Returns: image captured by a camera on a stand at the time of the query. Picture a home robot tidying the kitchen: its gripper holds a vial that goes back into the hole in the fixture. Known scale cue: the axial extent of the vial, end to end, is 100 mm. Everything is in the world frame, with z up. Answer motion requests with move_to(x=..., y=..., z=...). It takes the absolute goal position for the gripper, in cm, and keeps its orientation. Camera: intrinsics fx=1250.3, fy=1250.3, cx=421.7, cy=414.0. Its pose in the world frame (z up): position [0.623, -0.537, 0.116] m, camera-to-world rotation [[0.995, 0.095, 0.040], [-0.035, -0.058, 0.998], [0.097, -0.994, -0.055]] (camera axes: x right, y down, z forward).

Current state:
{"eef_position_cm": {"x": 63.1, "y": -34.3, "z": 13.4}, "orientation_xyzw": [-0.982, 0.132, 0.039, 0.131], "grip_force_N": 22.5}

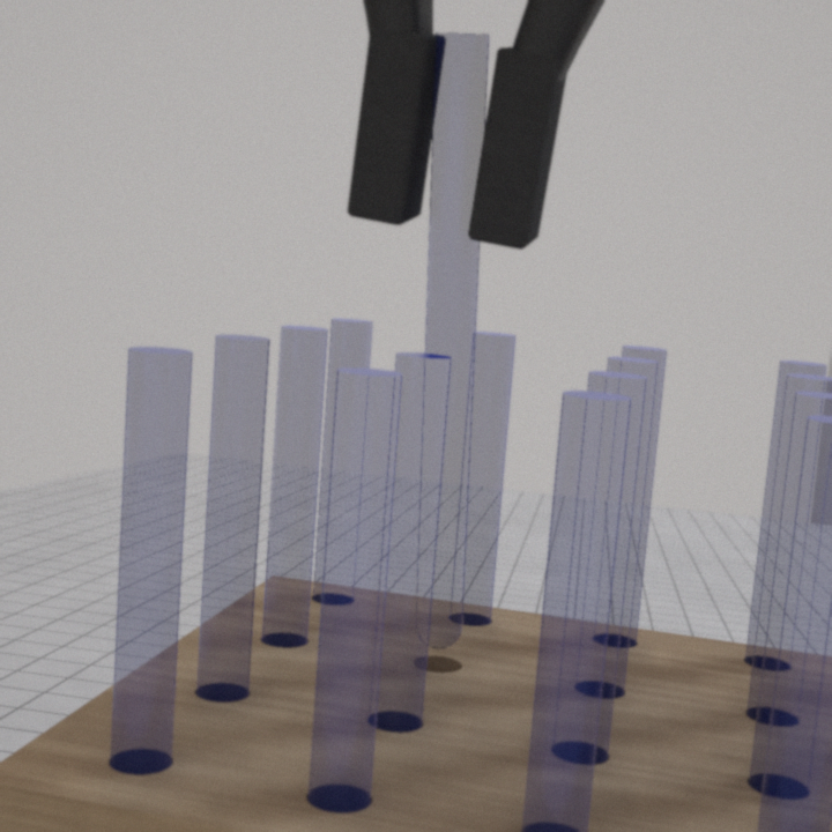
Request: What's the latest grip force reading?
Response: 22.5 N

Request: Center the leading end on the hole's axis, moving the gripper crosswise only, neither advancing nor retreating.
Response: move_to(x=63.1, y=-34.3, z=13.4)

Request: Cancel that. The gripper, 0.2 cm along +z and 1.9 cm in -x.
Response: move_to(x=61.2, y=-34.3, z=13.6)
